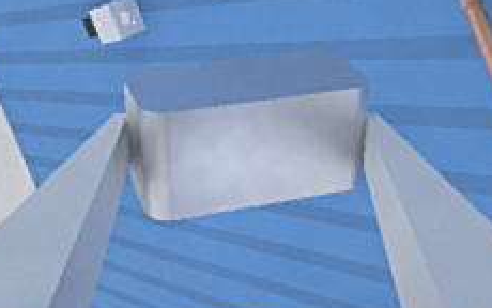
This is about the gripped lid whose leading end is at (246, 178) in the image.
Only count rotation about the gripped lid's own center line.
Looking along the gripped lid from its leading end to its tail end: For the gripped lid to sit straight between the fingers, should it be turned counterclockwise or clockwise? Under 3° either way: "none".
Counterclockwise
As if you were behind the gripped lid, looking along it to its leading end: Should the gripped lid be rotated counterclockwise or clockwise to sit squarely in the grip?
Clockwise
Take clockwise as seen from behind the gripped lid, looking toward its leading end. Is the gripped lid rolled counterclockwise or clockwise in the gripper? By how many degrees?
Counterclockwise, 19°
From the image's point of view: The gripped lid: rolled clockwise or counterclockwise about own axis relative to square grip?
Counterclockwise
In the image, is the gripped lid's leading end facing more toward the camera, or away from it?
Away
